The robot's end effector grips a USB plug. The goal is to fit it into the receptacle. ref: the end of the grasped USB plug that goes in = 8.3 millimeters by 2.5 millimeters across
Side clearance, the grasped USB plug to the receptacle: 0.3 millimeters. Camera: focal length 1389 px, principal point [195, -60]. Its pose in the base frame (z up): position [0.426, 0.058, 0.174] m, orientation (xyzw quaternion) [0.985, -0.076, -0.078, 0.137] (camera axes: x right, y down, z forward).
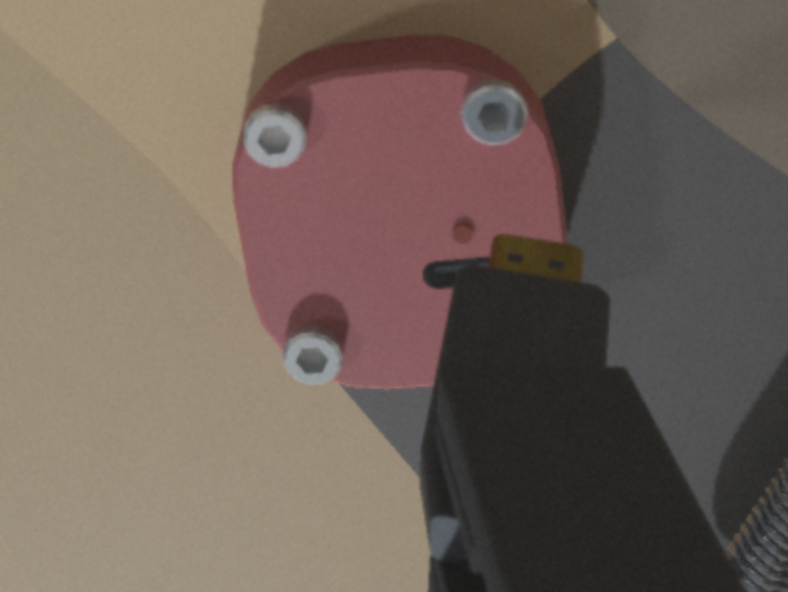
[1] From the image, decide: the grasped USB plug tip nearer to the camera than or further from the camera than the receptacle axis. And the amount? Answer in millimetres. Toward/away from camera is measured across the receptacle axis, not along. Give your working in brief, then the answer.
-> Tip at [537, 247], receptacle at [467, 272]
Gap along the axis ≈ 6.9 mm
Pushed straight in, it lands at [530, 212]
Its miss has a component of 52.7 px nearer to the camera
Scale that way ≈ 9.19 px/mm
Offset = 52.7 / 9.19 = 5.7 mm
So: 5.7 mm nearer
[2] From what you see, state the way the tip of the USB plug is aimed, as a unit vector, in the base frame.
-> [0.20, 0.20, -0.96]
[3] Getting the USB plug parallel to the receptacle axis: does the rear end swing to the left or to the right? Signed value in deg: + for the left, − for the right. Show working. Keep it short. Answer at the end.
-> Tip at [537, 247]
10 mm back along its center line: [527, 324]
If it were straight, that would be at [549, 304]
The difference has a component of 24.7 px to the left
At about 11.86 px/mm, that's 24.7 / 11.86 = 2.1 mm
Its rear end leans asin(2.1 / 10) = 12° that way, so its tip points to the right
So: -12
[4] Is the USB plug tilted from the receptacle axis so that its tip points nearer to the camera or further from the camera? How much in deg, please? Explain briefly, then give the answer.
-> Tip at [537, 247]
10 mm back along its center line: [527, 324]
If it were straight, that would be at [549, 304]
The difference has a component of 20.0 px further from the camera
At about 10.32 px/mm, that's 20.0 / 10.32 = 1.9 mm
Its rear end leans asin(1.9 / 10) = 11° that way, so its tip points nearer to the camera
So: 11° nearer
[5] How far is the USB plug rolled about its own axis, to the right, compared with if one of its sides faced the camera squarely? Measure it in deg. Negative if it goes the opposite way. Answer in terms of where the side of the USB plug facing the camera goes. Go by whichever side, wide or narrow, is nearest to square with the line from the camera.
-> -2
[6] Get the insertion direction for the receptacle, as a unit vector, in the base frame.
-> [0.00, 0.00, -1.00]
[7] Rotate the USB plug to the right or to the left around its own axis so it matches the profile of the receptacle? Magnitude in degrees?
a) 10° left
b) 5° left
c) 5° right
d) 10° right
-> a
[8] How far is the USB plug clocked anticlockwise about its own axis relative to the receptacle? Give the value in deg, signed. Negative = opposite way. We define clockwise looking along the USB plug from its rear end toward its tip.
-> -10
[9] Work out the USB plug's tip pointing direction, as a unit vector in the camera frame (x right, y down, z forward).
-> [0.29, -0.49, 0.82]
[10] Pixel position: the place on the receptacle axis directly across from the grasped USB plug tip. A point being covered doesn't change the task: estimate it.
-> [471, 309]
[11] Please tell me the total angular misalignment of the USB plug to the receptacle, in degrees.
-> 17
